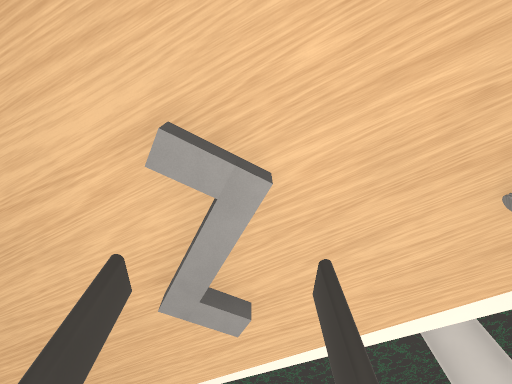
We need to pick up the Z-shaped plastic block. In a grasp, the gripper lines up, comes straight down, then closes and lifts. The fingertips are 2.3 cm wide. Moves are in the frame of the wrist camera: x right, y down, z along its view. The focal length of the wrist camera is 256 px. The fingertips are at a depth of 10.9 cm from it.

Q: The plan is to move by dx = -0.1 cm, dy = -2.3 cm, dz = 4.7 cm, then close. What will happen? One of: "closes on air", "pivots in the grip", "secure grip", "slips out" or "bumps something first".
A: secure grip

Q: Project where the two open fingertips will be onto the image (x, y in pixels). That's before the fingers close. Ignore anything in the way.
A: (165, 210) and (295, 214)

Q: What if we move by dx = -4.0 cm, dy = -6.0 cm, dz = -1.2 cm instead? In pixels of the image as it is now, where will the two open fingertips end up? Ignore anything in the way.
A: (7, 124) and (218, 132)

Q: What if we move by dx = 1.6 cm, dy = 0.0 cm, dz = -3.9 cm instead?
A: (117, 319) and (406, 324)
